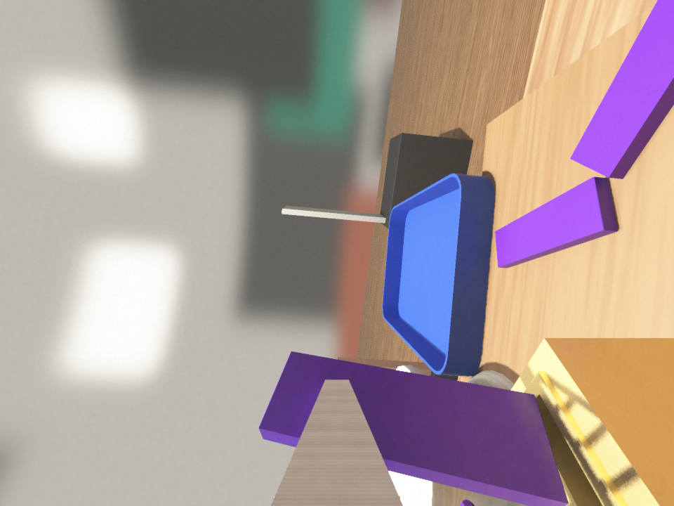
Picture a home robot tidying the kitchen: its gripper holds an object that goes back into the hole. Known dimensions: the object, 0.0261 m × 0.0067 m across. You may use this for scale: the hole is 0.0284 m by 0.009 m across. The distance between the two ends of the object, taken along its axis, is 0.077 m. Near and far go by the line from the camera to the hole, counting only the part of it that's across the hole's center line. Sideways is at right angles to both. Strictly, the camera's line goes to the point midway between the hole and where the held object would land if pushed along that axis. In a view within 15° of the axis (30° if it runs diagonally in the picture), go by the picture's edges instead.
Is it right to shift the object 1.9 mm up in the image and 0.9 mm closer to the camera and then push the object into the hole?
Not yet. That move goes the wrong way. Tilt the object's rear end 11° down in the image and 7° closer to the camera, pivoting on its tip. Move the object 1.9 mm down in the image and 0.9 mm closer to the camera. Then guide it straight in.

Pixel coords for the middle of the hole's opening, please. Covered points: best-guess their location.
(562, 456)

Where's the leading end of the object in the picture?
(545, 447)

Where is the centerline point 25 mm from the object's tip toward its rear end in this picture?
(446, 426)

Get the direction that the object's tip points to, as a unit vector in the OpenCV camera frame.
[0.97, 0.10, -0.21]

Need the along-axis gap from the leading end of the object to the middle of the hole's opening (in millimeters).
3.3

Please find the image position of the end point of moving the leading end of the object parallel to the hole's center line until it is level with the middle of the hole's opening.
(557, 447)

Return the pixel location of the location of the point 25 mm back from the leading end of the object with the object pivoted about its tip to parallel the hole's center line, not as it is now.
(451, 447)
